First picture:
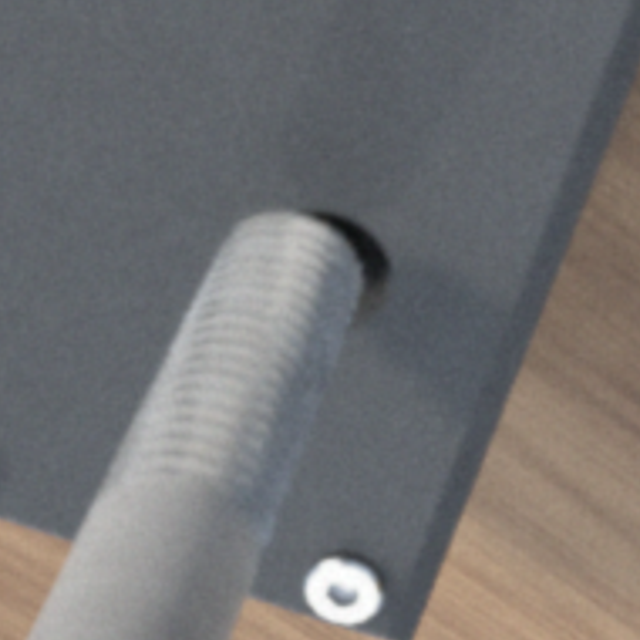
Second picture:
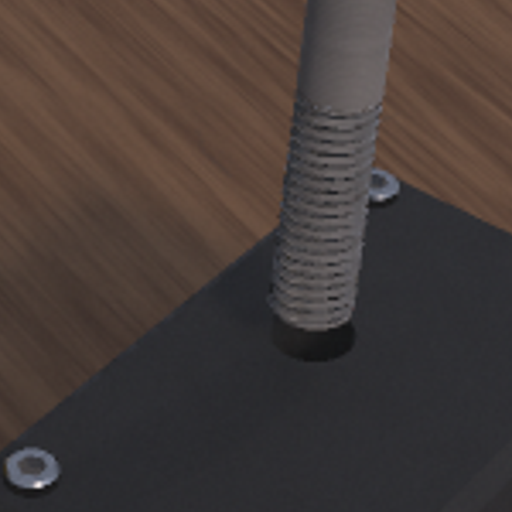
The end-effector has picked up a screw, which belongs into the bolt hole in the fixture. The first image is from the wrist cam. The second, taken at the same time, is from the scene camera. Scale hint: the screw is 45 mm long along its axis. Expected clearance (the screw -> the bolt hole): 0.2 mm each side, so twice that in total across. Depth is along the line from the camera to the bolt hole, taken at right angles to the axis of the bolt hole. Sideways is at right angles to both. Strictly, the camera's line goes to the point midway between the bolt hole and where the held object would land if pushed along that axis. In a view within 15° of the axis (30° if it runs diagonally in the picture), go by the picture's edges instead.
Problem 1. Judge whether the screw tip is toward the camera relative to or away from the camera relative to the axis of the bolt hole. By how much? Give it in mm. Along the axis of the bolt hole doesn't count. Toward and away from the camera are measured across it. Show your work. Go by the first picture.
The first picture: leading end at [292, 269], bolt hole at [323, 272]
The second picture: leading end at [310, 307], bolt hole at [312, 332]
Let g be the gap along the axis, d the offset away from the first picture's camera, and s the offset to the right in the first picture
s ≈ -1.6 mm
In the first picture it looks 0.6 mm out along the axis: 0.52 g + 0.85 d + 0.01 s = 0.6
In the second picture it looks 2.3 mm out along the axis: 0.77 g + 0.5 d + 0.4 s = 2.3
Solving: g = 5.6 mm, d = -2.7 mm
Final answer: Toward, 2.7 mm

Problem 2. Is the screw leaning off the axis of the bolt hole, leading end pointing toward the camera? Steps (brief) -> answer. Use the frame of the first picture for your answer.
If it were straight, the screw would be seen about 32° from end-on
It's seen about 37° from end-on
Its tail end leans 37 - 32 = 5° away from the camera, so its leading end points toward the camera
Final answer: Yes

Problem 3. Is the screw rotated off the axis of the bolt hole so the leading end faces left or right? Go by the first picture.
Left

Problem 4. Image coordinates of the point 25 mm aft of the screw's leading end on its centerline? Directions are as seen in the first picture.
[161, 571]

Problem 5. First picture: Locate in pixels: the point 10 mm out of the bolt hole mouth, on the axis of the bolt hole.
[280, 356]

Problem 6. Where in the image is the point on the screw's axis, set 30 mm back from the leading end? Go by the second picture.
[348, 21]

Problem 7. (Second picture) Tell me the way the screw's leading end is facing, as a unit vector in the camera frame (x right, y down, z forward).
[-0.12, 0.89, 0.45]

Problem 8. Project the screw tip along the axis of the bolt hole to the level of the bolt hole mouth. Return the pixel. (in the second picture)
[305, 353]

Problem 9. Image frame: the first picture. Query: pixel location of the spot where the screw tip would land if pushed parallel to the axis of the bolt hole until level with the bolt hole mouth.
[316, 225]
